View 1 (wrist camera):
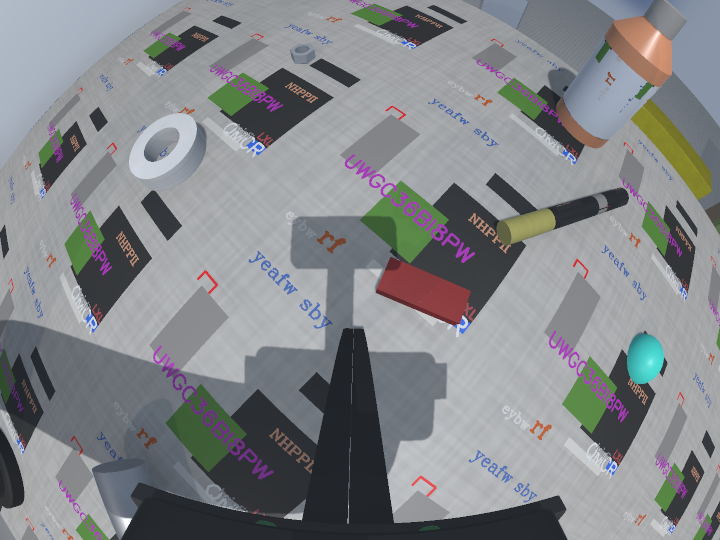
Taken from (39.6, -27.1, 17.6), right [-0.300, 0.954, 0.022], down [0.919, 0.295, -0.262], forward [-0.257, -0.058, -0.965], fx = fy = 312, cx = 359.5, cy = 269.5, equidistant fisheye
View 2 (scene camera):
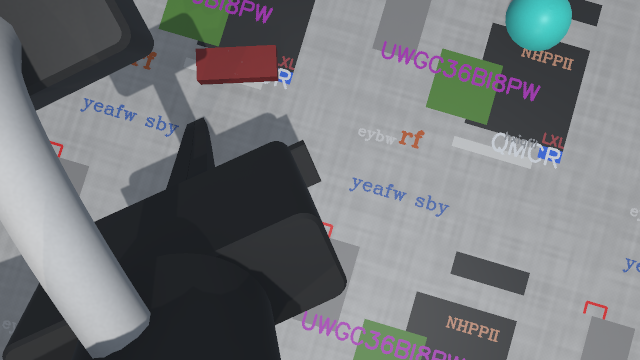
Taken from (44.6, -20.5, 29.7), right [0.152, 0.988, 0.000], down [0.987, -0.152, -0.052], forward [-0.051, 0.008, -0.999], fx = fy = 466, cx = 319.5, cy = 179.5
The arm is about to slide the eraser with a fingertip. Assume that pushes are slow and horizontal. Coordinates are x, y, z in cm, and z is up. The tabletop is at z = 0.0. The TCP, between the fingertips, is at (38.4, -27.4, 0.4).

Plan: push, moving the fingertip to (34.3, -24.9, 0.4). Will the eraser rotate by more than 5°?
Yes

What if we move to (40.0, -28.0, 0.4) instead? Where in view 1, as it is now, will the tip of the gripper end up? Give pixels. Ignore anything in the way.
(333, 355)

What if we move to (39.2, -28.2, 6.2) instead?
(327, 334)
